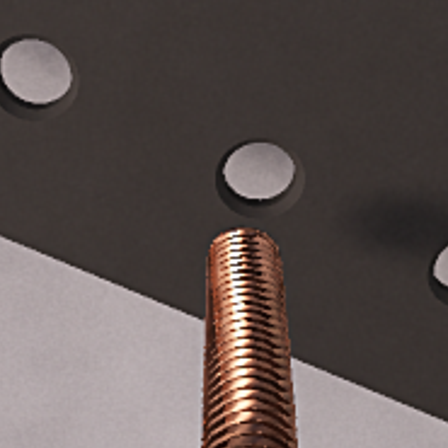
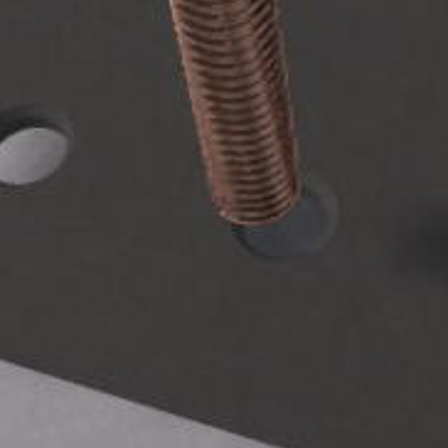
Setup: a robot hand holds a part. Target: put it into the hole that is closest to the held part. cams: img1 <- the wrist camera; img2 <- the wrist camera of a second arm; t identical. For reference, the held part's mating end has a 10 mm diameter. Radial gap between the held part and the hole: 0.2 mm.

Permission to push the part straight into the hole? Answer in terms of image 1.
No. Move the part 3 mm to the right and 5 mm nearer to the camera. Then slide it straight in.
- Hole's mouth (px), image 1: [259, 179]
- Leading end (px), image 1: [243, 257]
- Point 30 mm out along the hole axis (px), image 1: [267, 292]
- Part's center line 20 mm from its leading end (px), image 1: [246, 345]
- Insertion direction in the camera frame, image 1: [0.04, -0.42, 0.91]
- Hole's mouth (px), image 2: [284, 214]
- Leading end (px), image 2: [256, 190]
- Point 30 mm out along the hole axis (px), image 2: [260, 57]
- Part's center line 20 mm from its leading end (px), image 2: [237, 78]
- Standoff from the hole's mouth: 13 mm
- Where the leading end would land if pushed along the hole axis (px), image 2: [267, 253]
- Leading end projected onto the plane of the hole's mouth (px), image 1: [242, 210]
